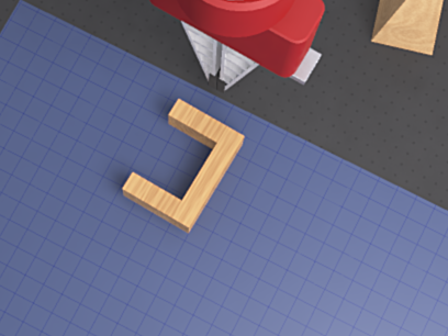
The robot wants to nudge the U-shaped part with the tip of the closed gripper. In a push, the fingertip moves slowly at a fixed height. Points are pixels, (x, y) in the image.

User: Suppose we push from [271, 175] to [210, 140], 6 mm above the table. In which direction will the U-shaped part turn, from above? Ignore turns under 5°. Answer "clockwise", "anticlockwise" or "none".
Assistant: anticlockwise
